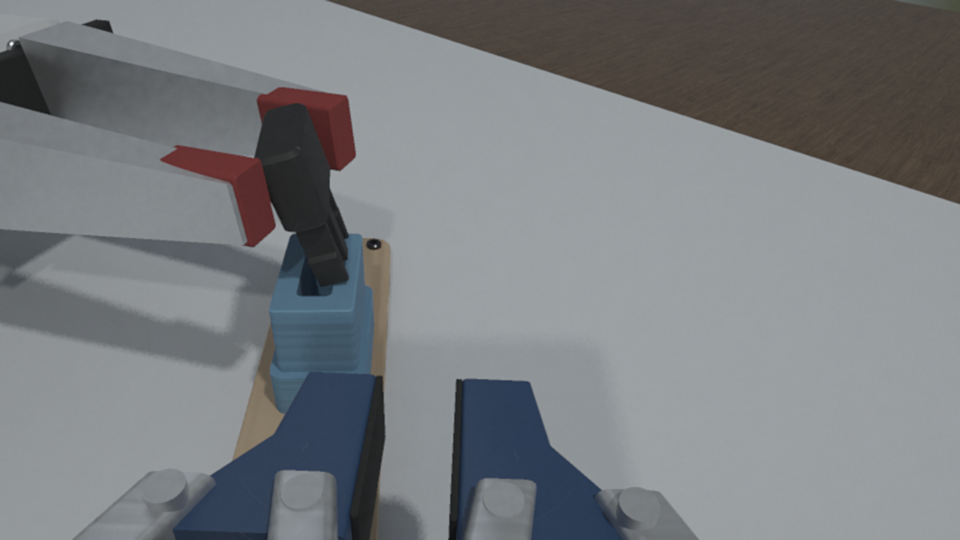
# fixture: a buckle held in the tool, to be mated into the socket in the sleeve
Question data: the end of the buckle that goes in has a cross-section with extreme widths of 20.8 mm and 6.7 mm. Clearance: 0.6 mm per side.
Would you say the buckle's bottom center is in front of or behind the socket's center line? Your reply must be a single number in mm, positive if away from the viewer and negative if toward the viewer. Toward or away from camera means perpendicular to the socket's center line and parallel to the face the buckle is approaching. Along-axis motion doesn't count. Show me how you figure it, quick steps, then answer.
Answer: Bottom at (335, 259), socket at (319, 268)
Gap along the axis ≈ 1.4 mm
Pushed straight in, it lands at (335, 264)
Its miss has a component of 2.7 px away from the viewer
Scale that way ≈ 2.35 px/mm
Offset = 2.7 / 2.35 = 1.1 mm
=> 1.1

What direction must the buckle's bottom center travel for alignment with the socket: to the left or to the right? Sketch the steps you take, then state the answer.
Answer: Bottom at (335, 259), socket at (319, 268)
Gap along the axis ≈ 1.4 mm
Pushed straight in, it lands at (335, 264)
Its miss has a component of 16.7 px to the right
Scale that way ≈ 4.28 px/mm
Offset = 16.7 / 4.28 = 3.9 mm
=> Left

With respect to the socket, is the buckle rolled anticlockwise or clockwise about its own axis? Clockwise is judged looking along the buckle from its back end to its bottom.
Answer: Anticlockwise

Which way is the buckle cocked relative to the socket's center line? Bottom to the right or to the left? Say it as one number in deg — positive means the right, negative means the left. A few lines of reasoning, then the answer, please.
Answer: Bottom at (335, 259)
30 mm back along its center line: (288, 150)
If it were straight, that would be at (325, 142)
The difference has a component of 37.3 px to the left
At about 4.87 px/mm, that's 37.3 / 4.87 = 7.7 mm
Its back end leans asin(7.7 / 30) = 15° that way, so its bottom points to the right
=> 15

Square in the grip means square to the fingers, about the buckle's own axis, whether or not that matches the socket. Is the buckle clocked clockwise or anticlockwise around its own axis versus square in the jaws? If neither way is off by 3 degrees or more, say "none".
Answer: Anticlockwise

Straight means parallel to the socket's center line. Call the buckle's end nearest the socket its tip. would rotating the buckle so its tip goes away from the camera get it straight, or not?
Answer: no

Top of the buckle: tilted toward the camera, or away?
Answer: Toward

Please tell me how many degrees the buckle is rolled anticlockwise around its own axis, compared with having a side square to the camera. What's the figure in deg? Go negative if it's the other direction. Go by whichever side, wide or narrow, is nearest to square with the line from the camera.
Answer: -14
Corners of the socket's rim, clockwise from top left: (308, 243), (340, 243), (331, 296), (295, 296)
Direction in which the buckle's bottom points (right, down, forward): [0.19, 0.75, 0.64]
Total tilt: 15 degrees
